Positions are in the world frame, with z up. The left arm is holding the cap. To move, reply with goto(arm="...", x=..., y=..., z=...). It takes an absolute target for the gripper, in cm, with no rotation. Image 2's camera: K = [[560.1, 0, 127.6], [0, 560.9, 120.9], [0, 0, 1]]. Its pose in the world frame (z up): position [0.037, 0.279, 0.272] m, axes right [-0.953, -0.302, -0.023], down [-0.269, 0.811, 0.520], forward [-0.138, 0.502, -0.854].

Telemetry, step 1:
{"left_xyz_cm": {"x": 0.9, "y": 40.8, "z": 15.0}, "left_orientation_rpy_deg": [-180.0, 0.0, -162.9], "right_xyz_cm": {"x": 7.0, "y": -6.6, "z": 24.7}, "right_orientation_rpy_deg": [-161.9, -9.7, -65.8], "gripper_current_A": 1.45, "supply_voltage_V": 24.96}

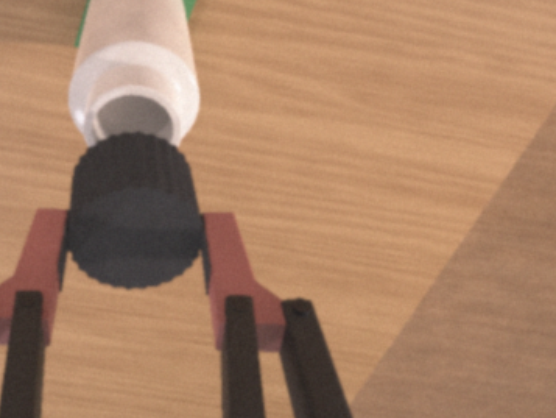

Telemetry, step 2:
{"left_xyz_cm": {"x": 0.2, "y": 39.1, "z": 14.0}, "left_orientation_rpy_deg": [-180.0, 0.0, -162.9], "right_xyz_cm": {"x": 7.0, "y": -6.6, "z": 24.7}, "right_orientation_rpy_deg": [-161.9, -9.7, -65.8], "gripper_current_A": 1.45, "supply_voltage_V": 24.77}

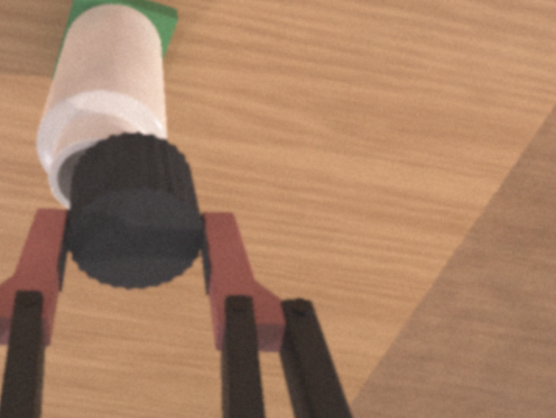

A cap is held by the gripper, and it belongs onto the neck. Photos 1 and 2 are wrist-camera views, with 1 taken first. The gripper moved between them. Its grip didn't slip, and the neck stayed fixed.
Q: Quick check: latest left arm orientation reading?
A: [-180.0, 0.0, -162.9]
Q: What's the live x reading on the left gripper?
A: 0.2
